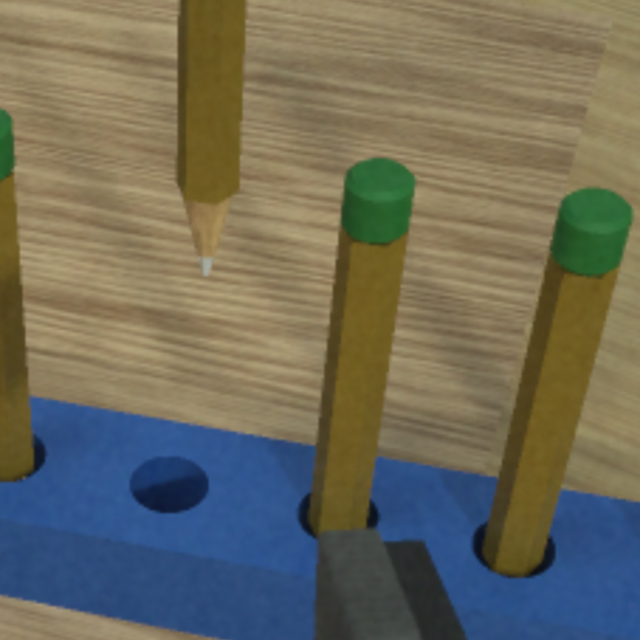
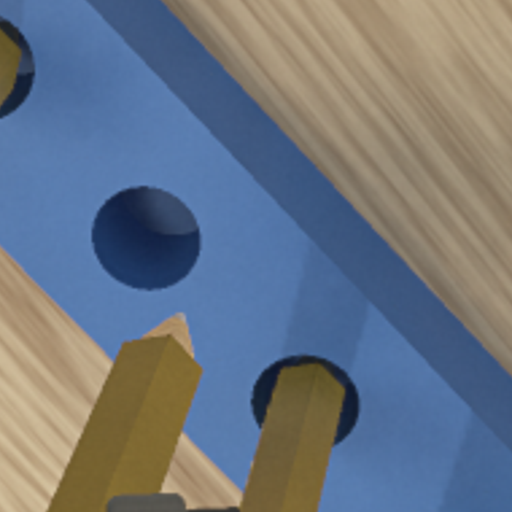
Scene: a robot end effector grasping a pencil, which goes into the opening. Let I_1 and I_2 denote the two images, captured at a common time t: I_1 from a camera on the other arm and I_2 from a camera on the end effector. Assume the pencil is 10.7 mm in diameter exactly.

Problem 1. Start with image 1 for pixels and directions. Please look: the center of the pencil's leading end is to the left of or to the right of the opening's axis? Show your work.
Leading end at [205, 274], opening at [169, 484]
Gap along the axis ≈ 40.8 mm
Pushed straight in, it lands at [199, 439]
Its miss has a component of 29.2 px to the right
Scale that way ≈ 5.23 px/mm
Offset = 29.2 / 5.23 = 5.6 mm
So: Right
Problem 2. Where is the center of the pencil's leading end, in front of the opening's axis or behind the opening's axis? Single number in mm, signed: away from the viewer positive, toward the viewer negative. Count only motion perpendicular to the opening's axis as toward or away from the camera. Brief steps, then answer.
Image 1: leading end at [205, 274], opening at [169, 484]
Image 2: leading end at [180, 316], opening at [146, 239]
Let g be the gap along the axis, d the offset away from image 1's camera, and s the offset to the right in image 1
s ≈ 5.6 mm
In image 1 it looks 37.0 mm out along the axis: 0.69 g + 0.72 d - 0.01 s = 37.0
In image 2 it looks 6.3 mm out along the axis: 0.4 g - 0.9 d + 0.15 s = 6.3
Solving: g = 41.0 mm, d = 12.2 mm
So: 12.2
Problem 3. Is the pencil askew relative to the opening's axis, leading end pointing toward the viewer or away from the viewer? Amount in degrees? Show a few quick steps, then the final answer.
If it were straight, the pencil would be seen about 51° from end-on
It's seen about 53° from end-on
Its tail end leans 53 - 51 = 2° away from the viewer, so its leading end points toward the viewer
So: 2° toward
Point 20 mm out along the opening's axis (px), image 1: [170, 407]
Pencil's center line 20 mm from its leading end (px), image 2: [153, 384]
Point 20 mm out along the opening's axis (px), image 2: [118, 296]
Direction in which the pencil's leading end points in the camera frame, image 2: [0.22, -0.46, 0.86]
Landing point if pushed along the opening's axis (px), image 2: [230, 194]
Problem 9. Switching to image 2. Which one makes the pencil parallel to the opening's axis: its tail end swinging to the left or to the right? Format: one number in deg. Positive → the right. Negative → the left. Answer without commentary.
0
